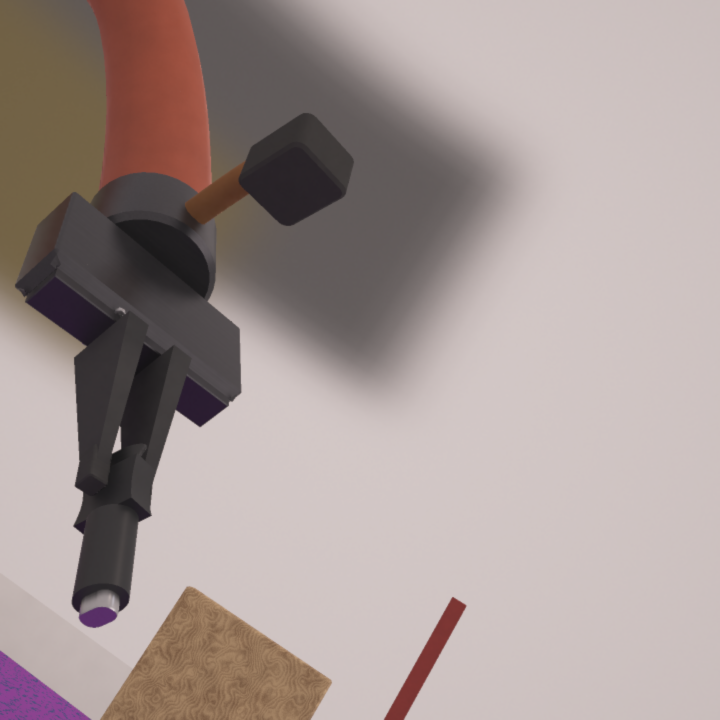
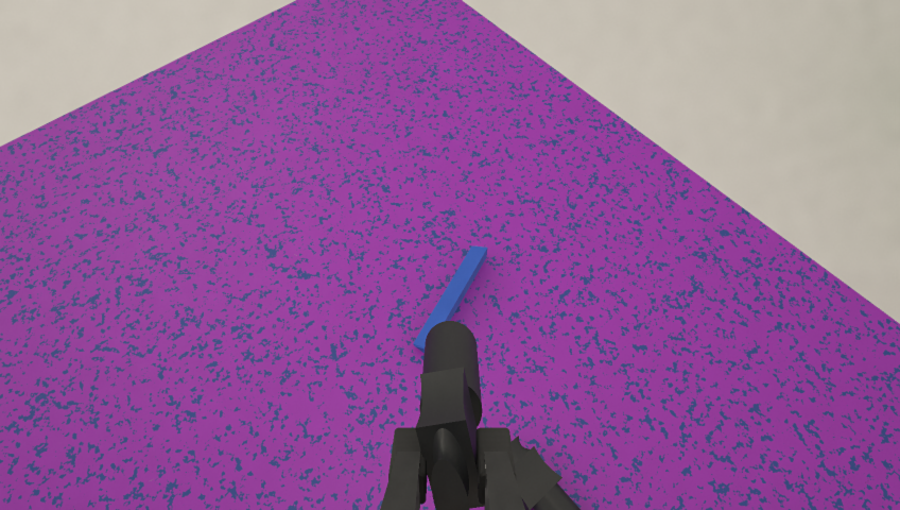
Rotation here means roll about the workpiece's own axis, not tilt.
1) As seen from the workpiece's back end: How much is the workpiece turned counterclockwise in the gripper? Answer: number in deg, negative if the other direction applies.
11.0
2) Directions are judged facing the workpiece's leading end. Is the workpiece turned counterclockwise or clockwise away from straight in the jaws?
Clockwise
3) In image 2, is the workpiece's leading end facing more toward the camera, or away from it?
Away
